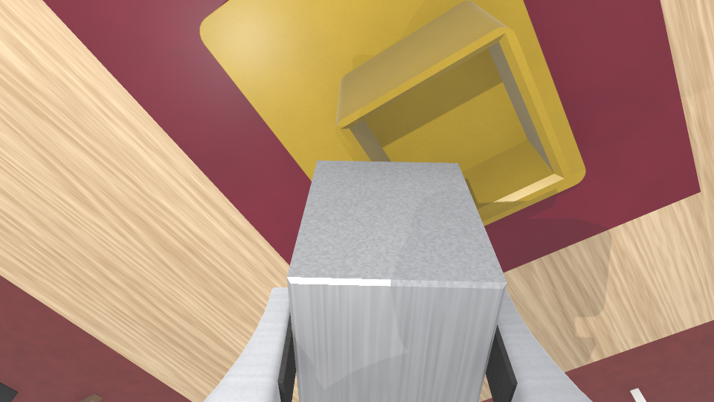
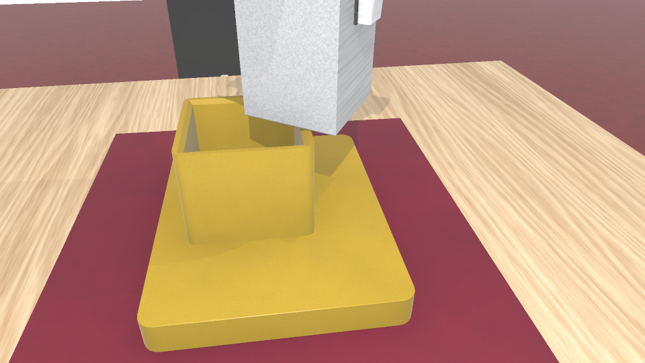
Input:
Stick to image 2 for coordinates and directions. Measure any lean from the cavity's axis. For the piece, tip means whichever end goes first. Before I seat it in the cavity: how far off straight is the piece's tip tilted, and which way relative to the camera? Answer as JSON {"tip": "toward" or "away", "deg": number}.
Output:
{"tip": "away", "deg": 3}
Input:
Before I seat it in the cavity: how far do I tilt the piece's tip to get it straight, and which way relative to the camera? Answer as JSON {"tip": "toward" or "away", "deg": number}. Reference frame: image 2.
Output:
{"tip": "toward", "deg": 3}
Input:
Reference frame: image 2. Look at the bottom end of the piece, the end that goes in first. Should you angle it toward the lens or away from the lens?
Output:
toward
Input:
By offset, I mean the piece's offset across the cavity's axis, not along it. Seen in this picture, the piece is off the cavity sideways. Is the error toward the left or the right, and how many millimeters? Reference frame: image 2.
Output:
Toward the right, 31 mm
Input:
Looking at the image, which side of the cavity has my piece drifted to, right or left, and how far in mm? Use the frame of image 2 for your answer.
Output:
Right, 31 mm
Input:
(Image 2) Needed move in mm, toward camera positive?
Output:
10 mm
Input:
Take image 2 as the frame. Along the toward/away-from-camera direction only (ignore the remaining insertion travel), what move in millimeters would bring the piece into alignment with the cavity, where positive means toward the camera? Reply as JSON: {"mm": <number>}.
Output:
{"mm": 10}
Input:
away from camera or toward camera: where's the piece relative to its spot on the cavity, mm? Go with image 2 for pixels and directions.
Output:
away from camera, 10 mm
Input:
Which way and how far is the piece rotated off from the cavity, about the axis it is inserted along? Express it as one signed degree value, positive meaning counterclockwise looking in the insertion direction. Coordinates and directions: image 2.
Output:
-32°
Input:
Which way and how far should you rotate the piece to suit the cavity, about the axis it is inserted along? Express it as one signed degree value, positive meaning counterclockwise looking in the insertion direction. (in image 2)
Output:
+32°
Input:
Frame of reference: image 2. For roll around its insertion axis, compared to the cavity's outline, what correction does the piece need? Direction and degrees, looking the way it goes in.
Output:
Counterclockwise 32°
